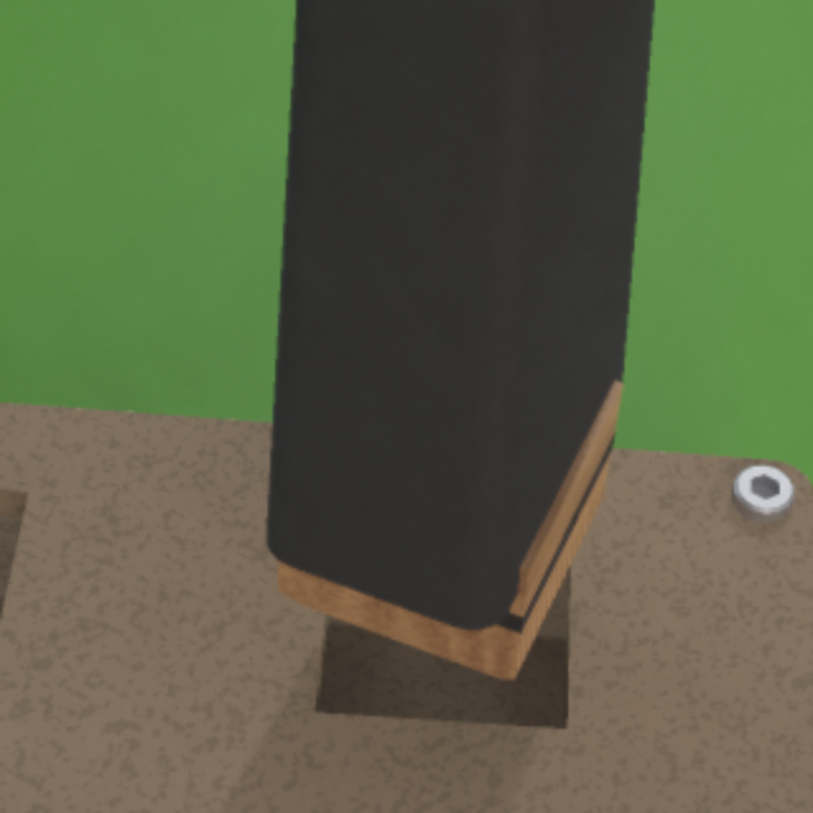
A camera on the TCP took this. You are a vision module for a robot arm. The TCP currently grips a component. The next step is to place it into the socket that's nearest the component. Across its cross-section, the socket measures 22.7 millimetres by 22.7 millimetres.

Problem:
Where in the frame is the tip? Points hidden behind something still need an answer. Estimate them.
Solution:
(443, 565)
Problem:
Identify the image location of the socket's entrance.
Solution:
(448, 618)
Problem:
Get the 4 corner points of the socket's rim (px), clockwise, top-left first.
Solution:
(336, 514), (571, 531), (567, 729), (314, 712)
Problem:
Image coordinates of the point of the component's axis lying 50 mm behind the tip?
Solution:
(476, 105)
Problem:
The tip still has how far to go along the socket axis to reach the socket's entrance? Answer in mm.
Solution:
10 mm
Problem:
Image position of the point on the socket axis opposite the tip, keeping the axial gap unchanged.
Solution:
(453, 551)
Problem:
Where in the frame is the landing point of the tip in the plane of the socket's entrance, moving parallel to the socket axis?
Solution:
(439, 632)
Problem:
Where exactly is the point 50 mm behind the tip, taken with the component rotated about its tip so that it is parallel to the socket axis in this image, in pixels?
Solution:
(474, 109)
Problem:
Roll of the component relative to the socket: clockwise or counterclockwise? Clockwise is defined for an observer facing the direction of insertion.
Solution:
Clockwise
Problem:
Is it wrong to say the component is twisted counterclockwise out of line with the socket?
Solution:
Yes
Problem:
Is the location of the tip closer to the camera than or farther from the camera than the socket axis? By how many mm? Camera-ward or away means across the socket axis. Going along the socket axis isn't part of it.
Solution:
Closer, 2 mm
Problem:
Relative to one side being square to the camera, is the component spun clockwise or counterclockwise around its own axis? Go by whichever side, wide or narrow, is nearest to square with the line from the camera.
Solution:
Clockwise
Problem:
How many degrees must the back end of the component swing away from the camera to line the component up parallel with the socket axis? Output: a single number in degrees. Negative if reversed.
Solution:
0
